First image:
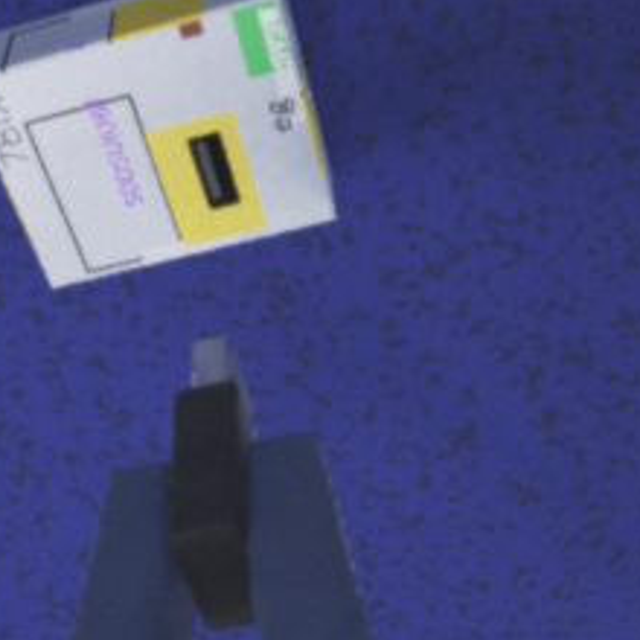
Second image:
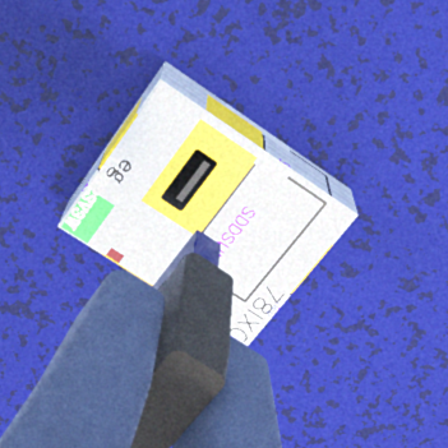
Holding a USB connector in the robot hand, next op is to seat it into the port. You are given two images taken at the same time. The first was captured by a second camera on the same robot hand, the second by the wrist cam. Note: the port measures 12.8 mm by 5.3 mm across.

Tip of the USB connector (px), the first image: (223, 375)
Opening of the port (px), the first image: (214, 171)
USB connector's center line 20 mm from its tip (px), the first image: (222, 479)
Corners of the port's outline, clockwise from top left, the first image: (185, 138), (219, 129), (242, 203), (209, 211)
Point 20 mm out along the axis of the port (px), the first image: (214, 246)
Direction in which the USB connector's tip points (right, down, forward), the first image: [0.01, -0.67, 0.74]
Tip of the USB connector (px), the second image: (186, 264)
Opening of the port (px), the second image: (188, 180)
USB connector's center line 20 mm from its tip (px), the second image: (175, 335)
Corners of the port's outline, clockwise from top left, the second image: (196, 147), (219, 162), (181, 212), (159, 198)
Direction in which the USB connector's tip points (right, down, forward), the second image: [0.06, -0.44, 0.90]
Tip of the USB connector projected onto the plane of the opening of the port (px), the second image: (199, 164)
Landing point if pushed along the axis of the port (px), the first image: (223, 193)
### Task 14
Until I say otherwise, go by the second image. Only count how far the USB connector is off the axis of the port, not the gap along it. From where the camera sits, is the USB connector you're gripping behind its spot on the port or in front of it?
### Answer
In front
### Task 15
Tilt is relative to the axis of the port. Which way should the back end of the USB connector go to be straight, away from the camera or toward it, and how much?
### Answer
Toward the camera, 1.8 degrees.
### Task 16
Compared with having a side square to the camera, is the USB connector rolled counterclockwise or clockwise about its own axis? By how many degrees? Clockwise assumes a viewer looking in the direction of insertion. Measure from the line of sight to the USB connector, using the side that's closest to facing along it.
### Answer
26.2 degrees clockwise
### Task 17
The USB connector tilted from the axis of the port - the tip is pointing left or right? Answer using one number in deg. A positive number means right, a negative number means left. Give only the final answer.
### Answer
1.0
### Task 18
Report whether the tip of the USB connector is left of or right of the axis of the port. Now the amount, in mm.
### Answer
2 mm right
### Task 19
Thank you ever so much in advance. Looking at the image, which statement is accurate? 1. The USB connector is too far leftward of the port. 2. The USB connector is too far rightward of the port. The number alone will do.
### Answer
2
